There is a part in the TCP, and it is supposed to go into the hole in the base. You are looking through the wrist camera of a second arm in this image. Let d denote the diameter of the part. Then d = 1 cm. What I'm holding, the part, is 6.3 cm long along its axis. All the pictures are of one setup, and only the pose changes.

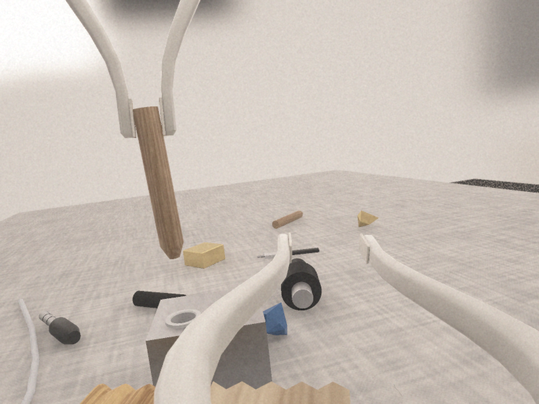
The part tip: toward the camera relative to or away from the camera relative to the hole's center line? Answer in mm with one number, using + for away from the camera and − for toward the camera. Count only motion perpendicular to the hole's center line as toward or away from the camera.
-2.4
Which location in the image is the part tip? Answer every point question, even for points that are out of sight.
[174, 257]
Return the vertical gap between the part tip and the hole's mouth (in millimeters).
28.5

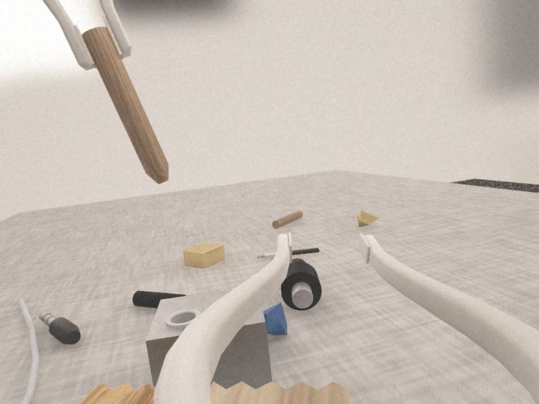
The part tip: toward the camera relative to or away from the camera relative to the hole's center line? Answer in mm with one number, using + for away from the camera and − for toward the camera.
-0.1
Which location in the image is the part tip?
[163, 182]
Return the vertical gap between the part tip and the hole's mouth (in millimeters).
60.9

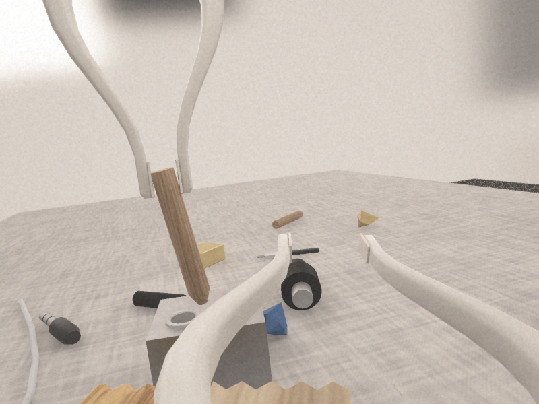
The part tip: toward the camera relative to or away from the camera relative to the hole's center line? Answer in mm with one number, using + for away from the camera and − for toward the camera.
3.2
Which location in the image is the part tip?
[202, 302]
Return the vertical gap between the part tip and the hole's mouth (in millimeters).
3.6

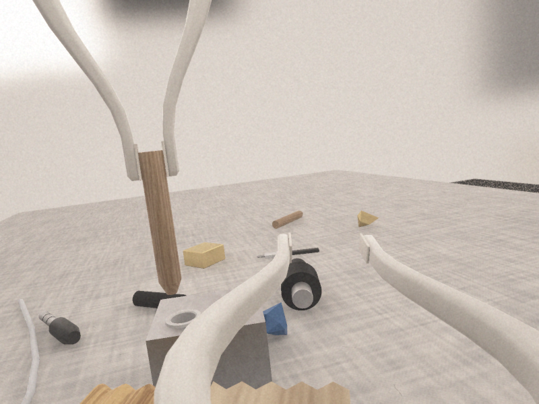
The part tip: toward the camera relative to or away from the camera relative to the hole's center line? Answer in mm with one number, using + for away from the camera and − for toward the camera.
2.3
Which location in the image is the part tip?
[172, 292]
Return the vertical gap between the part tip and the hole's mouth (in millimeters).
11.2
